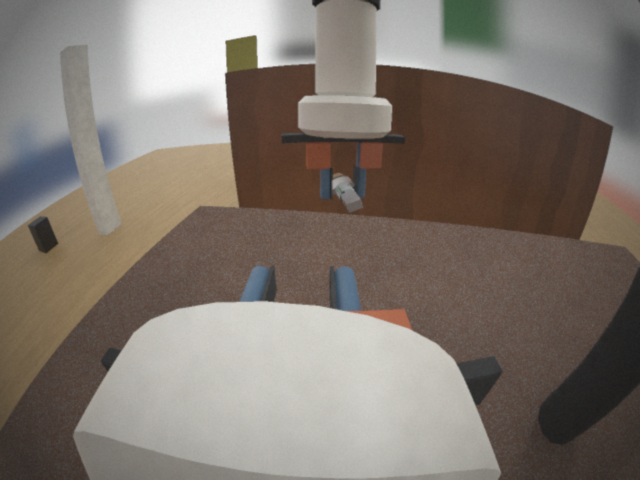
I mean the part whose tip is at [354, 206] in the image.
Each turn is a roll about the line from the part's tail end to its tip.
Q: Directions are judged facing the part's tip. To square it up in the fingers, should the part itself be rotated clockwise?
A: yes
